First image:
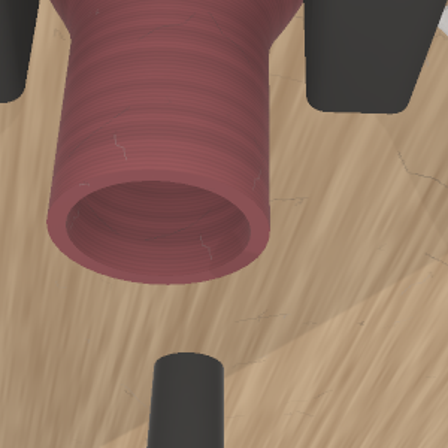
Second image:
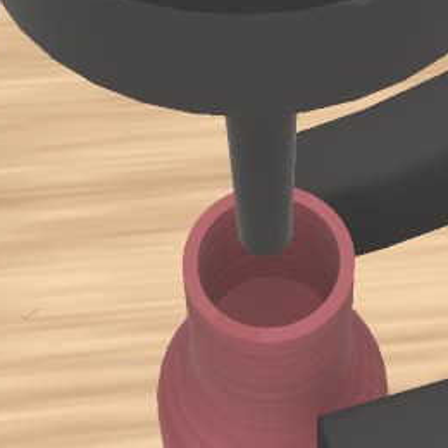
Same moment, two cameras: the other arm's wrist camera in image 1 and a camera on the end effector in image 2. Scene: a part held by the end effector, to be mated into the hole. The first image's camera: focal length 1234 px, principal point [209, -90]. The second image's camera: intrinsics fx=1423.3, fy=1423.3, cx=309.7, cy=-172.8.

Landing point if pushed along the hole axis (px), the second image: [267, 287]
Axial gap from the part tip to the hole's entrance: 11.5 mm
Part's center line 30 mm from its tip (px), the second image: [259, 56]
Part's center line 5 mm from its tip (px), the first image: [186, 431]
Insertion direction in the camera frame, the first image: [0.03, -0.71, 0.70]
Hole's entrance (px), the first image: [158, 230]
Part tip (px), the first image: [188, 367]
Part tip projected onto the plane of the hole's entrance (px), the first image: [194, 238]

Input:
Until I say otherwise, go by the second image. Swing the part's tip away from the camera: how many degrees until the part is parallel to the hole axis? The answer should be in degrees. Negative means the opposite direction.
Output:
0
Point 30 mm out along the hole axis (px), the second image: [263, 101]
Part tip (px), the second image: [265, 232]

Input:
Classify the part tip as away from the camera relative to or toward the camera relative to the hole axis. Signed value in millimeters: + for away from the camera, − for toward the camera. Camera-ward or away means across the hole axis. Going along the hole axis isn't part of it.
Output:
-3.2
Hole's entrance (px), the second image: [268, 260]
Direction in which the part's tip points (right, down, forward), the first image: [0.03, -0.71, 0.70]

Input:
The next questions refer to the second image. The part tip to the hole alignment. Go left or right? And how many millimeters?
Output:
Right, 0.3 mm

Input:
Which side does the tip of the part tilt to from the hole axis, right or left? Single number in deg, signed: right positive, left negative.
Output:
0
